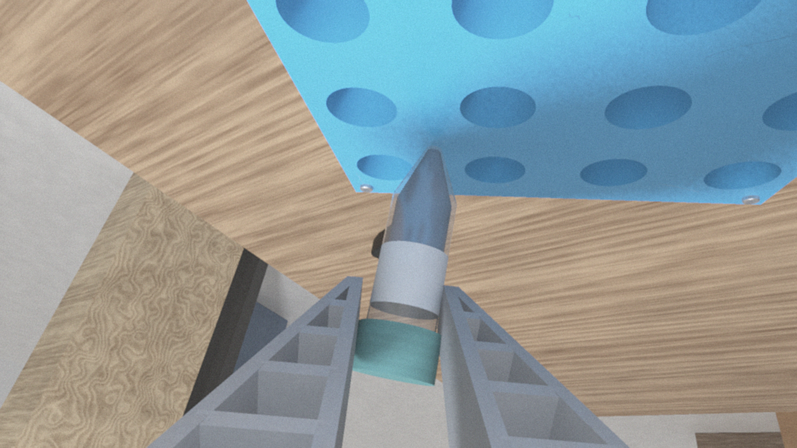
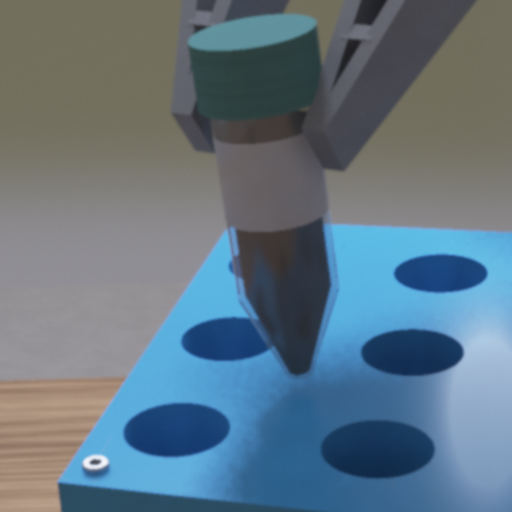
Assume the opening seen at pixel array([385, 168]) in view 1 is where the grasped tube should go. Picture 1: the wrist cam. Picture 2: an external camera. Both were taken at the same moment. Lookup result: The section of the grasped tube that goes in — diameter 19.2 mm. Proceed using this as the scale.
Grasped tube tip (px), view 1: [434, 149]
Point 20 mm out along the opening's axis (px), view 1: [378, 221]
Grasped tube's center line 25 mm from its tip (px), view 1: [420, 225]
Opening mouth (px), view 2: [176, 429]
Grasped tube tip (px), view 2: [300, 373]
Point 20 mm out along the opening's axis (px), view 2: [168, 334]
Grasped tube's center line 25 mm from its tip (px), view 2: [283, 254]
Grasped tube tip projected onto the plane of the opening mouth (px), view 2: [300, 387]
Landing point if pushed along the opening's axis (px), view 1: [435, 141]

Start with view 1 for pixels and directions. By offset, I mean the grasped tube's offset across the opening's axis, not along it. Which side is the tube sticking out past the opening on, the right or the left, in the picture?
right

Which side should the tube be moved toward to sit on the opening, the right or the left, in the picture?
left

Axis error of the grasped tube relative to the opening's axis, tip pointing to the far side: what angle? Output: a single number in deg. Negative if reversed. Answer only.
0

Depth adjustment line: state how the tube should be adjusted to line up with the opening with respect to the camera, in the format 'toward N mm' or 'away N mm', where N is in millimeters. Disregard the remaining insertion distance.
away 22.9 mm

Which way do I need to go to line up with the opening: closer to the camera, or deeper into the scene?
Deeper into the scene.

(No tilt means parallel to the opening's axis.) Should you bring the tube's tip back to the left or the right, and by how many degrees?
The left, 5°

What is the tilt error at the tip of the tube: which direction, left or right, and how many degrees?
Right, 5°

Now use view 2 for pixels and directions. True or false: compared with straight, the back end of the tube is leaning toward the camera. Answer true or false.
false
